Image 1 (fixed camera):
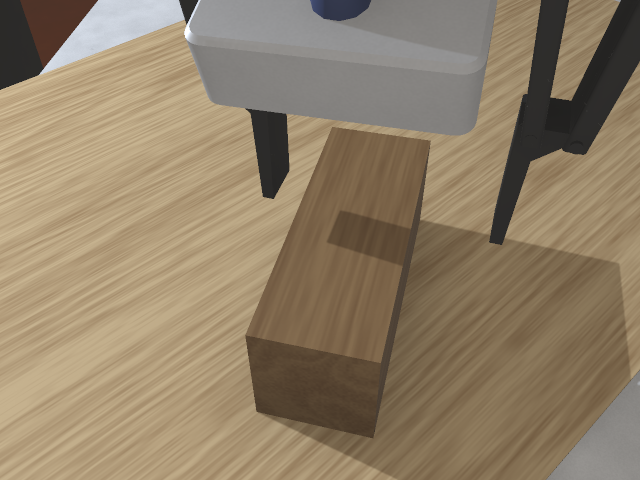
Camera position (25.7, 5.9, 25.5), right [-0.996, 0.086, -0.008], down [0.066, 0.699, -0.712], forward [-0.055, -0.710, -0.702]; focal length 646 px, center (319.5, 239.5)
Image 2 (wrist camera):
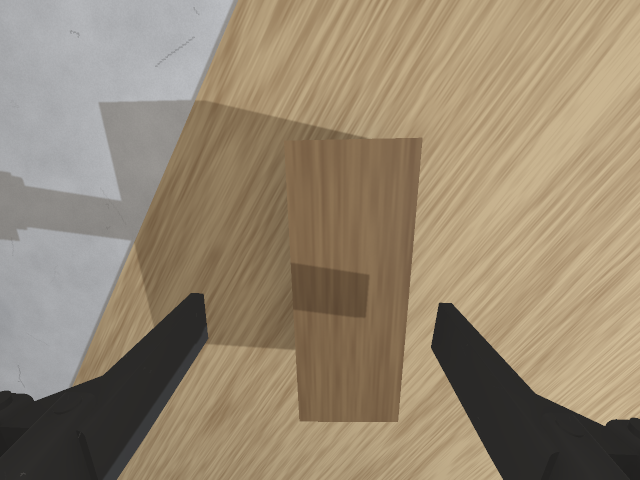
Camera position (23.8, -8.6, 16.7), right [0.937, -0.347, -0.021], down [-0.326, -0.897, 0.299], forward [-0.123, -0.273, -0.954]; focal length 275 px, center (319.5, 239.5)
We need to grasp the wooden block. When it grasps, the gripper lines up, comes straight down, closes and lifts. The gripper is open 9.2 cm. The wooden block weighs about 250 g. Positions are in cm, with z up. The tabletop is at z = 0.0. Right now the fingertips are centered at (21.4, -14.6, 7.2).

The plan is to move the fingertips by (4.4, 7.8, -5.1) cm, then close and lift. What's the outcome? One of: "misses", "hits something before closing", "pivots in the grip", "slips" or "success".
misses

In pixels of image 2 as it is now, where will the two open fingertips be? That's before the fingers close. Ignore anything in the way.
(256, 98) and (447, 104)

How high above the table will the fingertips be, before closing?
2.1 cm

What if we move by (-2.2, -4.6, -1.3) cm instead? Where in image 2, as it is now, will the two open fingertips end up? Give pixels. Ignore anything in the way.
(220, 390) and (403, 398)

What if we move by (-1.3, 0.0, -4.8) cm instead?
(221, 276) and (381, 282)

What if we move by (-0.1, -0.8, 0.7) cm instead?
(206, 344) and (444, 354)

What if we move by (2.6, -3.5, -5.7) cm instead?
(306, 299) and (454, 305)

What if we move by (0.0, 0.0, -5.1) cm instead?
(242, 267) and (401, 273)
